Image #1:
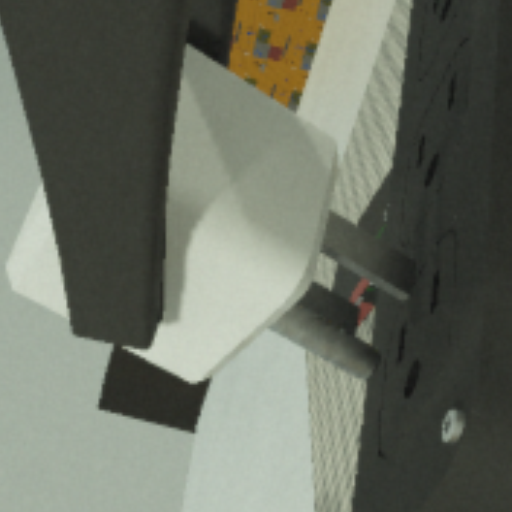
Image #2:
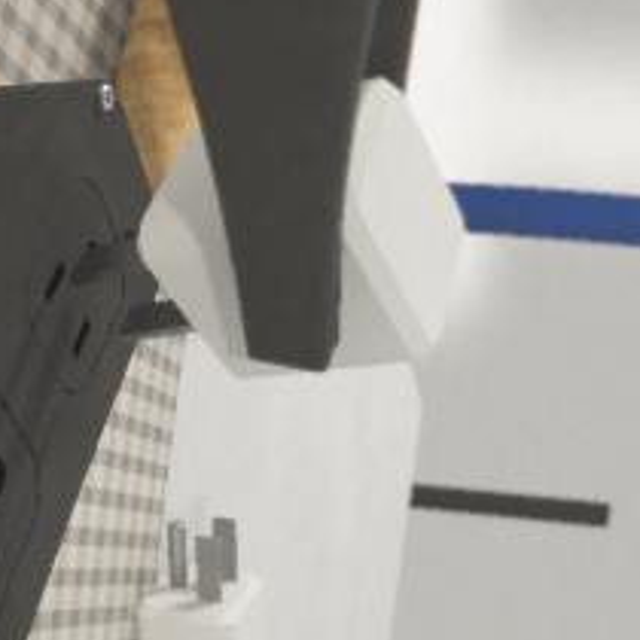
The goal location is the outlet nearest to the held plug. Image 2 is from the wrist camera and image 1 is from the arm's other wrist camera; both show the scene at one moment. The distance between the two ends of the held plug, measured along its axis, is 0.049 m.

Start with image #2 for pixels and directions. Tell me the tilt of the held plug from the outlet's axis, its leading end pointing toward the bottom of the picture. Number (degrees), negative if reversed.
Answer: 10.0
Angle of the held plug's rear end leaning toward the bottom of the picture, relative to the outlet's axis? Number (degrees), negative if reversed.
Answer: -10.0
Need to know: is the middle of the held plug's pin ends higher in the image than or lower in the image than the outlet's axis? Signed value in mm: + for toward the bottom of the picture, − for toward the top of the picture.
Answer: -2.3
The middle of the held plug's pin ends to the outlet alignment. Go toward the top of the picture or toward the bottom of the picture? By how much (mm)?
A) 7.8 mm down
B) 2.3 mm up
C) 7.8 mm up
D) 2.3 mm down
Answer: D
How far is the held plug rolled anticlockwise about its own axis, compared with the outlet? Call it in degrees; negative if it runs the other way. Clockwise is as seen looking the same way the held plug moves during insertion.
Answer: 0.0
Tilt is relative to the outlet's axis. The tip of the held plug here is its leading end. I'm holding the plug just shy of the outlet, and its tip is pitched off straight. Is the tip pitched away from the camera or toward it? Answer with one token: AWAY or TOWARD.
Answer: AWAY
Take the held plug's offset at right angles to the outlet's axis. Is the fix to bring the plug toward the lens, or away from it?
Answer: Away from the lens, 0.6 mm.
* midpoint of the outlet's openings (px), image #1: [415, 345]
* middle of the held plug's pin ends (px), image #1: [377, 333]
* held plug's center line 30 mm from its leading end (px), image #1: [195, 227]
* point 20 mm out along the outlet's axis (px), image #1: [280, 310]
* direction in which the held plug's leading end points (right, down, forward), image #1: [0.86, 0.41, 0.30]
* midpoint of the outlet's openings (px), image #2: [79, 286]
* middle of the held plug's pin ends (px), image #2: [115, 272]
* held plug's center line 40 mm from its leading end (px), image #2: [351, 226]
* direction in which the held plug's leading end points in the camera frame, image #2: [-0.88, 0.02, 0.47]
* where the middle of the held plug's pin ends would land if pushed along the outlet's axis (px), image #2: [78, 271]
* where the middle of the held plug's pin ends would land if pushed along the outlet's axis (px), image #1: [420, 344]
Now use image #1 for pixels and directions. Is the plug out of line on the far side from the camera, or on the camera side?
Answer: On the camera side, 2.3 mm.
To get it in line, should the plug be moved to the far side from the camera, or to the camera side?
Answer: To the far side from the camera, 2.3 mm.
